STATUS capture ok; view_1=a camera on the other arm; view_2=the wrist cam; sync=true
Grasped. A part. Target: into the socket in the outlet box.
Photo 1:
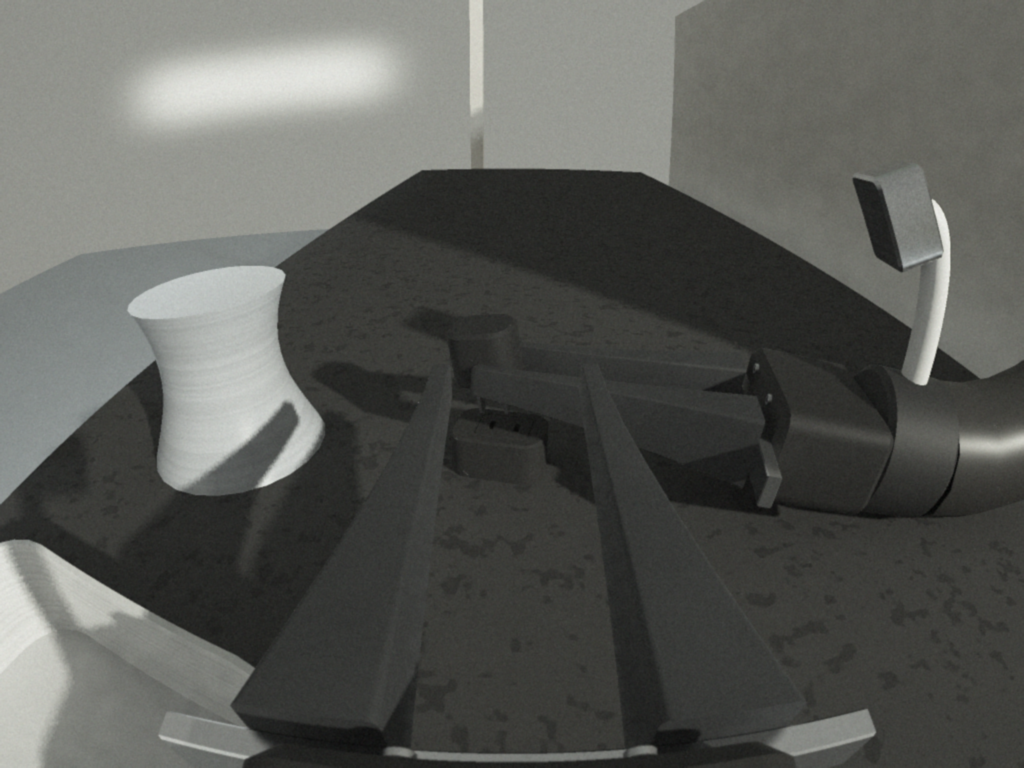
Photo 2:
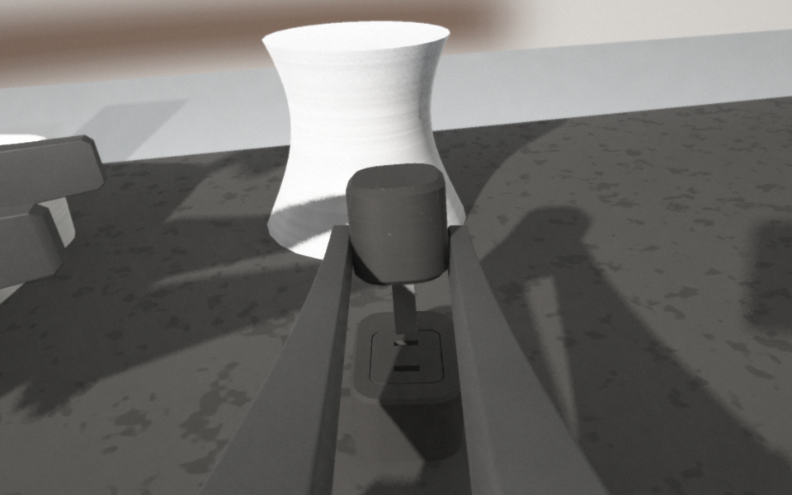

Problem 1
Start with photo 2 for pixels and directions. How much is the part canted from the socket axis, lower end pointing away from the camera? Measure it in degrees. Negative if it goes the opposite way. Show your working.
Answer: If it were straight, the part would be seen about 56° from end-on
It's seen about 63° from end-on
Its tail end leans 63 - 56 = 7° further from the camera, so its lower end points nearer to the camera
Answer: -7
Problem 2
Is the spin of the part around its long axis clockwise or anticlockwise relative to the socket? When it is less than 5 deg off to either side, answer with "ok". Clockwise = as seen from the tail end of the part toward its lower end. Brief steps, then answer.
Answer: Across its lower end, its midline runs from (396, 324) to (416, 322)
Matched to the socket, that would run from (396, 324) to (416, 322)
So it's rolled about 0°
Answer: ok
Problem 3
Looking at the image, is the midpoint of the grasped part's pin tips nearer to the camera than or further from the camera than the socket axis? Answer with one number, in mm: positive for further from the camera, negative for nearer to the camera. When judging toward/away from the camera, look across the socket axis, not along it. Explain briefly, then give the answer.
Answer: Photo 2: lower end at (406, 323), socket at (406, 355)
Photo 1: lower end at (495, 410), socket at (504, 426)
Let g be the gap along the axis, d the offset away from photo 2's camera, and s the offset to the right in photo 2
s ≈ 0.4 mm
In photo 2 it looks 9.5 mm out along the axis: 0.8 g + 0.59 d = 9.5
In photo 1 it looks -4.5 mm across the axis (right is positive): -0.97 d + 0.24 s = -4.5
Solving: g = 8.4 mm, d = 4.7 mm
Answer: +4.7
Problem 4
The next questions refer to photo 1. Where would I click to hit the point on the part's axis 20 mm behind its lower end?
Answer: (489, 374)
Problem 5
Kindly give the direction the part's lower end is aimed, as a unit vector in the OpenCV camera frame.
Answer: [0.13, 0.88, 0.46]
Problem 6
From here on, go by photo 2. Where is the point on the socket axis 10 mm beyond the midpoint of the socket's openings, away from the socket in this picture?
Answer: (405, 327)
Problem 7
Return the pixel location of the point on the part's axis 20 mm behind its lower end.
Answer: (401, 261)
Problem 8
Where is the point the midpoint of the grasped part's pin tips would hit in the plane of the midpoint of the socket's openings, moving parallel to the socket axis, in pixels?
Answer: (407, 346)
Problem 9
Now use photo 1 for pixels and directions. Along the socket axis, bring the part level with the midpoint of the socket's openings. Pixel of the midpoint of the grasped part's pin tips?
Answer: (495, 424)
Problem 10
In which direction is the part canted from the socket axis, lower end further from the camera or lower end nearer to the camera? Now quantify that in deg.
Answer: 1 deg further
